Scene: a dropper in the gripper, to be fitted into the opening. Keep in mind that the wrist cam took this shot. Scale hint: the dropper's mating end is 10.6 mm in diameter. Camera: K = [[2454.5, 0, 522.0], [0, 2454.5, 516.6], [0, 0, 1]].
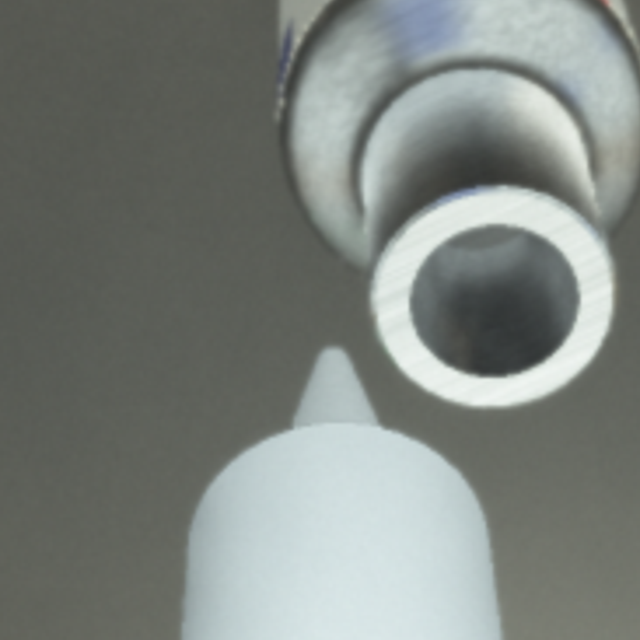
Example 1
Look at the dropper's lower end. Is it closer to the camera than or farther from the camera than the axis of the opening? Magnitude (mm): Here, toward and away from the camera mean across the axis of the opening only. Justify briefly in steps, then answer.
Tip at [332, 361], opening at [494, 302]
Gap along the axis ≈ 21.6 mm
Pushed straight in, it lands at [328, 226]
Its miss has a component of 91.3 px closer to the camera
Scale that way ≈ 12.01 px/mm
Offset = 91.3 / 12.01 = 7.6 mm
=> 7.6 mm closer
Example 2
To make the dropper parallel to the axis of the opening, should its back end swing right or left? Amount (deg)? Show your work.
Tip at [332, 361]
30 mm back along its center line: [341, 607]
If it were straight, that would be at [341, 607]
The difference has a component of 0.0 px right
At about 17.65 px/mm, that's 0.0 / 17.65 = 0.0 mm
Its back end leans asin(0.0 / 30) = 0° that way
=> 0 degrees
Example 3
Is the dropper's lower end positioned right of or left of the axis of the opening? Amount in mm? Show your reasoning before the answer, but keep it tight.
Tip at [332, 361], opening at [494, 302]
Gap along the axis ≈ 21.6 mm
Pushed straight in, it lands at [328, 226]
Its miss has a component of 158.0 px left
Scale that way ≈ 13.24 px/mm
Offset = 158.0 / 13.24 = 11.9 mm
=> 11.9 mm left
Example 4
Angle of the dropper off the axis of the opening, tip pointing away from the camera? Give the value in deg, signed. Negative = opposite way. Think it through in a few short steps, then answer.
If it were straight, the dropper would be seen about 28° from end-on
It's seen about 28° from end-on
Its back end leans 28 - 28 = 0°
=> 0
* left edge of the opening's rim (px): [409, 310]
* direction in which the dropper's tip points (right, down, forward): [-0.08, -0.52, 0.85]
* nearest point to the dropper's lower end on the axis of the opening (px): [517, 441]
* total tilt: 0 degrees
